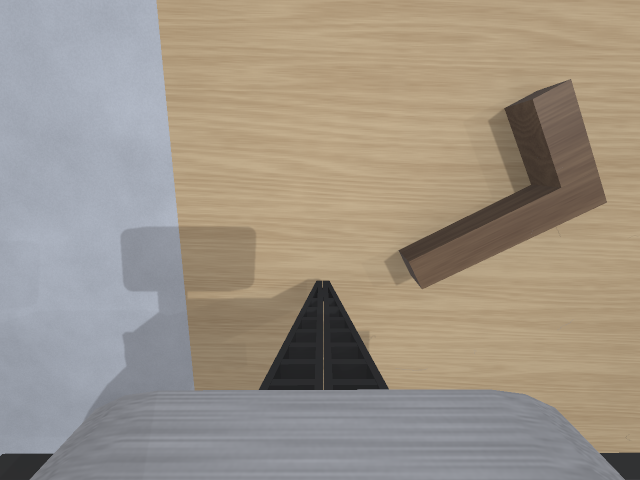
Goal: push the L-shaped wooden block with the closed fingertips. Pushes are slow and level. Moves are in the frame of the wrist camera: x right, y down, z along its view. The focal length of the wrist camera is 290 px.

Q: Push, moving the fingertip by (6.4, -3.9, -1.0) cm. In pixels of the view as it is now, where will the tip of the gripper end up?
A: (456, 216)

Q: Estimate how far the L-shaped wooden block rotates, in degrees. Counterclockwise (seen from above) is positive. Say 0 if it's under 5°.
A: 0

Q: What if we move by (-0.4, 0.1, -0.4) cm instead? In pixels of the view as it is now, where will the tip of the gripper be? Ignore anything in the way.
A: (315, 298)

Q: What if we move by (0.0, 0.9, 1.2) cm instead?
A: (322, 306)
